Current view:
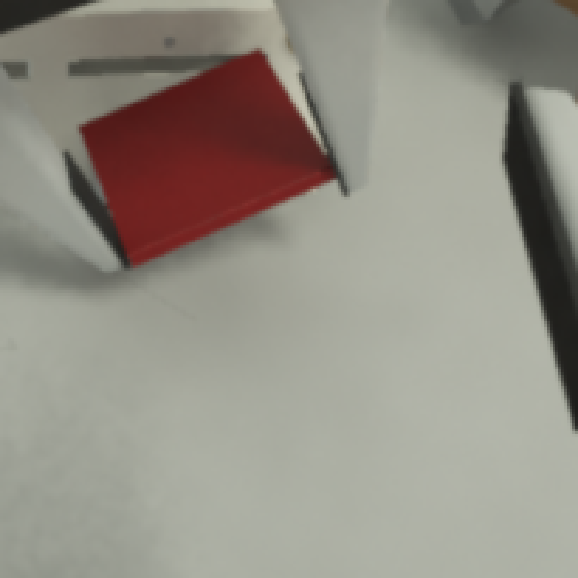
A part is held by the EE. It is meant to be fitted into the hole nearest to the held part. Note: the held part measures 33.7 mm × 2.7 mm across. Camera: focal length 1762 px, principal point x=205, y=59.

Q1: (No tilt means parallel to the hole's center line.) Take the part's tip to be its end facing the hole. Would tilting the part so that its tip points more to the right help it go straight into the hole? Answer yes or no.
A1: yes
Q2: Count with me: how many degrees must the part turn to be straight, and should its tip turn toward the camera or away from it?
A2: 2 degrees, away from the camera.
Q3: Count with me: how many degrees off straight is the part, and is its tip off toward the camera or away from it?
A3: 2 degrees, toward the camera.
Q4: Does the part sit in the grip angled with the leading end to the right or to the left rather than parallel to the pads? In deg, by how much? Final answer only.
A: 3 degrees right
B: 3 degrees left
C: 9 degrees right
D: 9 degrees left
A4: D
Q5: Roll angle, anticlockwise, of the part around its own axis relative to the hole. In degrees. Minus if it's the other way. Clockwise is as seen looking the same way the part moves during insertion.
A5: +19
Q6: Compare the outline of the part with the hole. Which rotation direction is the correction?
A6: Clockwise
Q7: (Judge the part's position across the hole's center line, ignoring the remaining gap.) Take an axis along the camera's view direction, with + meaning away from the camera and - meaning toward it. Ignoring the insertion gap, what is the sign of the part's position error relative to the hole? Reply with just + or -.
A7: +
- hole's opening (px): x=168, y=65
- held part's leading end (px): x=171, y=92
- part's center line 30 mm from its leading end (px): x=217, y=185
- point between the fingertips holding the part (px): x=232, y=216
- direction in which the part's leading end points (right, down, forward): [-0.25, -0.46, 0.85]
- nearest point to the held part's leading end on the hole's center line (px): x=170, y=79
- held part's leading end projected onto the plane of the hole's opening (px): x=169, y=78
